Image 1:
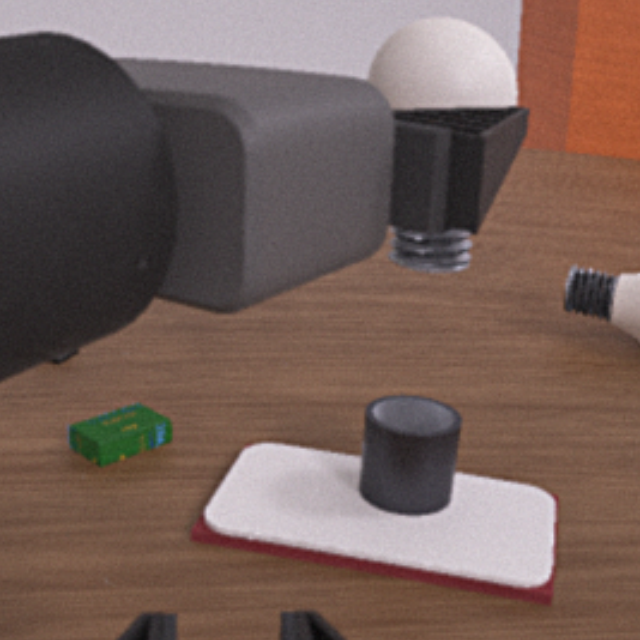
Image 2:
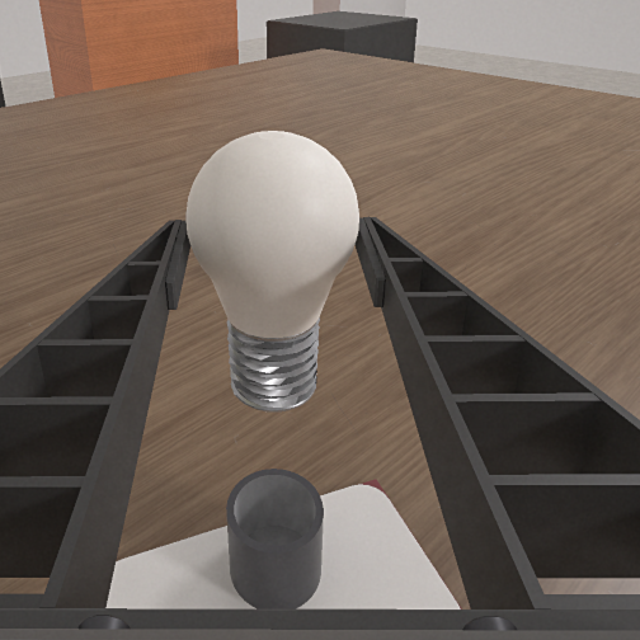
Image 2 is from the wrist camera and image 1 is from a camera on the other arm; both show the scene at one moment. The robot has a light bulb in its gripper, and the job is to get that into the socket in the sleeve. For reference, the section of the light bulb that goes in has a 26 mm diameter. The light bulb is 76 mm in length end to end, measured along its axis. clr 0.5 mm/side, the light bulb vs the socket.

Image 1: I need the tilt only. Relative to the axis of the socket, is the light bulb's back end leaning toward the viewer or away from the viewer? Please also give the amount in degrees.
0°

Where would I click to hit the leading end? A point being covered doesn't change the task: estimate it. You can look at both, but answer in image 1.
(428, 262)

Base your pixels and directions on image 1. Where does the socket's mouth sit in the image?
(413, 414)

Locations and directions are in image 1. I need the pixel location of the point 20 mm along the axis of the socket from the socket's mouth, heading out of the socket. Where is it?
(419, 358)

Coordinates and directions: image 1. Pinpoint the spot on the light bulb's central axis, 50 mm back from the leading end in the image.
(441, 103)

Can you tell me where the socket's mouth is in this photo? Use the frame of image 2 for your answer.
(274, 507)

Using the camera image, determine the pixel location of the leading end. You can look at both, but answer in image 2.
(273, 383)

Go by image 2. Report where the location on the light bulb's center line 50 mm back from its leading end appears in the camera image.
(272, 231)

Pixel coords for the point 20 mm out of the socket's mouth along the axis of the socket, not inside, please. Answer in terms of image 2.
(274, 463)

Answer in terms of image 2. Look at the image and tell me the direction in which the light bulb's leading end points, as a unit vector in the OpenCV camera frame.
[0.03, 0.91, 0.42]

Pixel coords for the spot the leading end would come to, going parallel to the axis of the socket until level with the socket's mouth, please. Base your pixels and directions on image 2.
(274, 507)

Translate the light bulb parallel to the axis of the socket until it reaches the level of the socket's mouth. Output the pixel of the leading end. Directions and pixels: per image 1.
(414, 414)

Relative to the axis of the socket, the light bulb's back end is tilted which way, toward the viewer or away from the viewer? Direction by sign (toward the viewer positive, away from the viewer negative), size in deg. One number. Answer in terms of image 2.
0

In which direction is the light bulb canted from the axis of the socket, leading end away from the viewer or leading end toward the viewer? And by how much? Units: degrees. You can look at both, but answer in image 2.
0°
